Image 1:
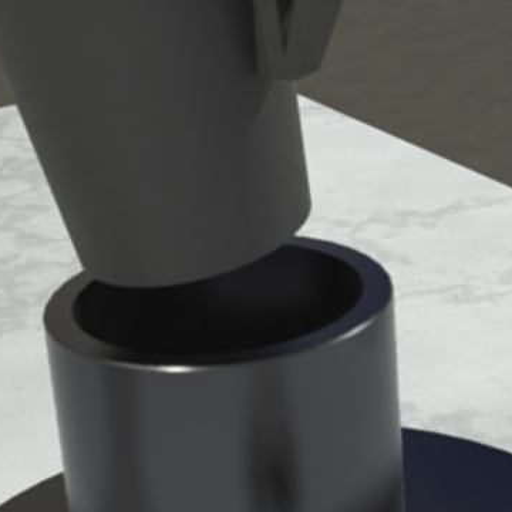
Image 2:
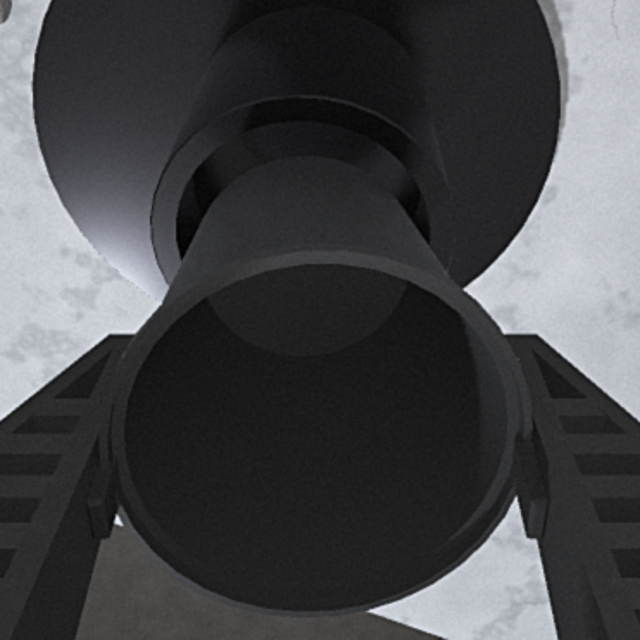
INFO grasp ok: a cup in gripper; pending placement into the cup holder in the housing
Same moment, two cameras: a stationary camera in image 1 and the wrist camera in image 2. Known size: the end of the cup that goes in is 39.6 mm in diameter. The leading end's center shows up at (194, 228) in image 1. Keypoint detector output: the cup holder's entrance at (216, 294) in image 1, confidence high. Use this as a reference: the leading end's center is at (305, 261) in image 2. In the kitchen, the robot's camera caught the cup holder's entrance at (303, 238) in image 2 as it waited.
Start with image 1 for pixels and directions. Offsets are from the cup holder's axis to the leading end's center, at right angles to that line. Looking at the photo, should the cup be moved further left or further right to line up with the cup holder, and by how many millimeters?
Further right, 2.7 mm

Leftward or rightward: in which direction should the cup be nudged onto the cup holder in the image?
Rightward

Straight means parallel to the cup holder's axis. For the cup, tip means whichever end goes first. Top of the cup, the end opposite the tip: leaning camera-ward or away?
Camera-ward

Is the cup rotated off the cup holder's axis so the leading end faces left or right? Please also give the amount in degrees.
8.5° right

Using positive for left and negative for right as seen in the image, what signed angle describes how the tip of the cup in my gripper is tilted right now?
-8.5°

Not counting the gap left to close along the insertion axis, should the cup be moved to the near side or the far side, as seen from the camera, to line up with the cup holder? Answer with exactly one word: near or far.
far

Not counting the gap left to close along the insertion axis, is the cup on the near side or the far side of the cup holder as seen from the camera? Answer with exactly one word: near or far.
near
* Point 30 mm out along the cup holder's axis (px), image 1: (200, 123)
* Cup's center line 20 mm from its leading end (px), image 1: (164, 117)
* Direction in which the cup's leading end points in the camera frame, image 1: [0.24, 0.85, 0.47]
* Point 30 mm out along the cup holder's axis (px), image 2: (295, 334)
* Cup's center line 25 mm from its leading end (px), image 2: (310, 330)
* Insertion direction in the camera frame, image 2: [0.00, -0.45, 0.89]
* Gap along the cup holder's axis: 12.8 mm
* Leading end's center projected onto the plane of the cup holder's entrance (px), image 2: (308, 225)
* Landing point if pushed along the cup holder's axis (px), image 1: (201, 299)
